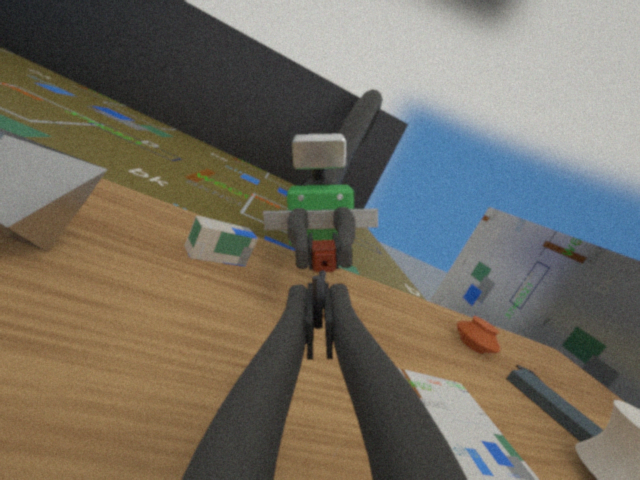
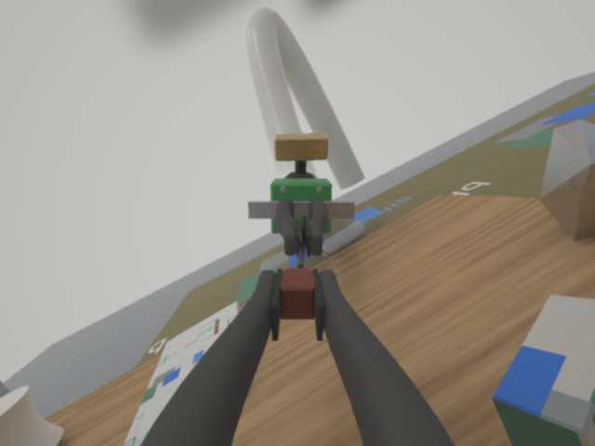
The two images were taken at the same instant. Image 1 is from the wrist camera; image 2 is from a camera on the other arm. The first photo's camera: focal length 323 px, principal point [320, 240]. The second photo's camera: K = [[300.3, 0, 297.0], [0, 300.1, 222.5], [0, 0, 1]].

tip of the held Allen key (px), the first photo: [322, 273]
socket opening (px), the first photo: [324, 263]
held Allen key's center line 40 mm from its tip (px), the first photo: [319, 311]
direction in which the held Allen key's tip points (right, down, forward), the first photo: [0.04, -0.26, 0.97]
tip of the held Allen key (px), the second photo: [300, 267]
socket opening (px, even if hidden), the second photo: [297, 278]
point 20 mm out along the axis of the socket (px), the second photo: [297, 263]
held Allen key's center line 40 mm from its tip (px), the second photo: [303, 243]
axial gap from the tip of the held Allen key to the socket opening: 14 mm
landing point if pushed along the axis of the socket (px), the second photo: [300, 278]
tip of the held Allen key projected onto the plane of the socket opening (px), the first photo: [321, 263]

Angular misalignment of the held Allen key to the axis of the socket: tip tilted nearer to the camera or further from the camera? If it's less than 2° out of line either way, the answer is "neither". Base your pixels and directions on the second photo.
neither

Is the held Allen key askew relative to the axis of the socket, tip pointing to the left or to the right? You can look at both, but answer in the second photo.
left

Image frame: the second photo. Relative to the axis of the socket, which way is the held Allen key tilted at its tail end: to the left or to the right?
right

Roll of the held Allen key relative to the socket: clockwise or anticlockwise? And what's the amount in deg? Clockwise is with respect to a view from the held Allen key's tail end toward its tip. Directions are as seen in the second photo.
Unclear from this view: somewhere between 6° clockwise and 24° anticlockwise. A closer look or another angle would help.
